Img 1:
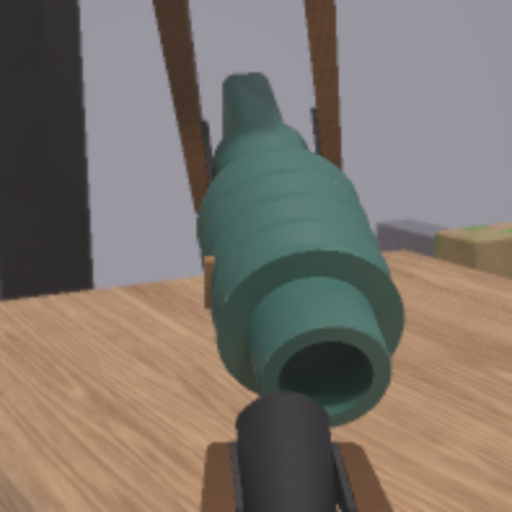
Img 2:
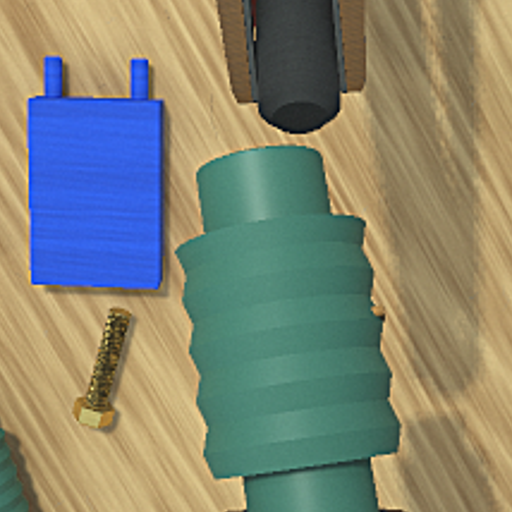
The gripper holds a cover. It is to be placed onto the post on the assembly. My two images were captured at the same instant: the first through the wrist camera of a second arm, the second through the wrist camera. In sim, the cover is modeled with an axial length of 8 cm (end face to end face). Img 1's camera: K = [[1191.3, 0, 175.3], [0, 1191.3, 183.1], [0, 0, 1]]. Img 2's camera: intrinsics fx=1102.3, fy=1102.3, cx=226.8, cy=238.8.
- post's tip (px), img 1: [281, 407]
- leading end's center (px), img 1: [325, 379]
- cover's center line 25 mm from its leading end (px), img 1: [294, 274]
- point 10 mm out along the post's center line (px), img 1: [277, 343]
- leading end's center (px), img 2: [258, 164]
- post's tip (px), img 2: [300, 118]
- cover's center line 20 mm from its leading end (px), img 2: [280, 300]
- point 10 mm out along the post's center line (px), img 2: [303, 177]
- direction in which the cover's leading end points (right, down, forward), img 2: [-0.14, -0.97, 0.20]
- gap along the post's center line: 5.7 mm
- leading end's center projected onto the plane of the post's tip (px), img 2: [257, 132]
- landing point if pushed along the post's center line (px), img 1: [329, 416]

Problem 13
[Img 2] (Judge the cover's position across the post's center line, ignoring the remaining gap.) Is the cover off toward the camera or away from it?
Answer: away

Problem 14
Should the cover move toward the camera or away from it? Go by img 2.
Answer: toward

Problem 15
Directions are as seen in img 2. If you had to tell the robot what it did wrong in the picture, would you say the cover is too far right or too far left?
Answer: I'd say it's too far left.

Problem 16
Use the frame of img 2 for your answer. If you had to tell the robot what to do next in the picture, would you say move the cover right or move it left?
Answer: I'd say move it right.

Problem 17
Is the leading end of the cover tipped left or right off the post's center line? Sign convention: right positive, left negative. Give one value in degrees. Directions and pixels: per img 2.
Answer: -7

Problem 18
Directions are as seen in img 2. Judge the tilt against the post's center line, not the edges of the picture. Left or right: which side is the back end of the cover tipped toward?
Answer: Right

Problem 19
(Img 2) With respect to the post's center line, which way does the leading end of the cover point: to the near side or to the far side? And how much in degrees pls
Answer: 18° to the near side

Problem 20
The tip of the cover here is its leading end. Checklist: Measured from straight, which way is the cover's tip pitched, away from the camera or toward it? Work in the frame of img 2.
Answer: The tip is pitched 18° toward the camera.
